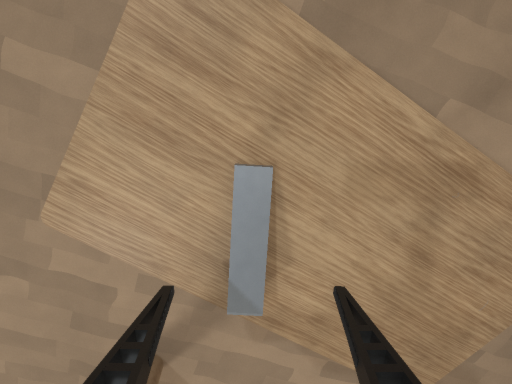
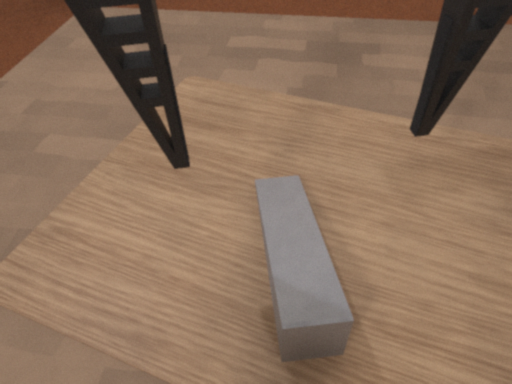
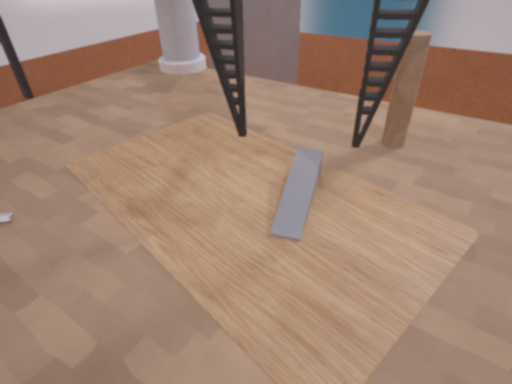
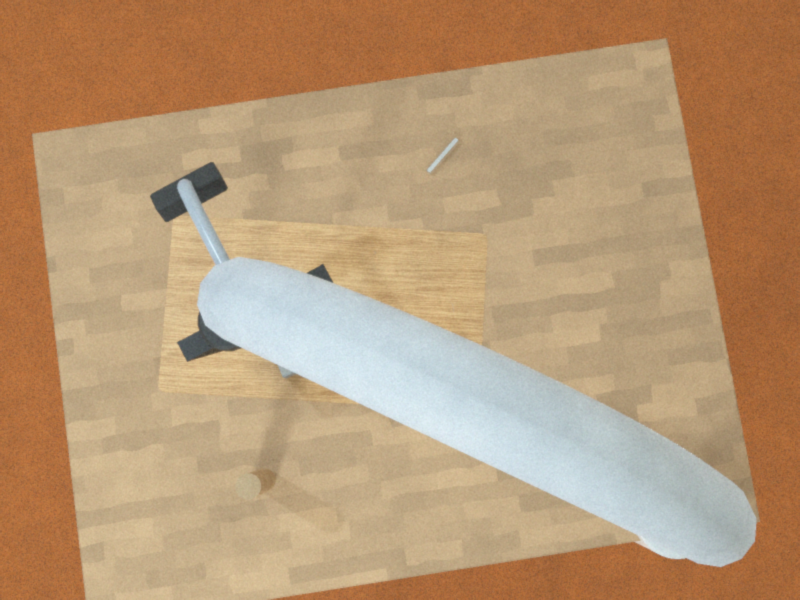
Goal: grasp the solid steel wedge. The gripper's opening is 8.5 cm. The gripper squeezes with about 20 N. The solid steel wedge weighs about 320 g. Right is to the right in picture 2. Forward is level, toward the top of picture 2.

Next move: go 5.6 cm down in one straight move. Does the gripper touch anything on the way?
No
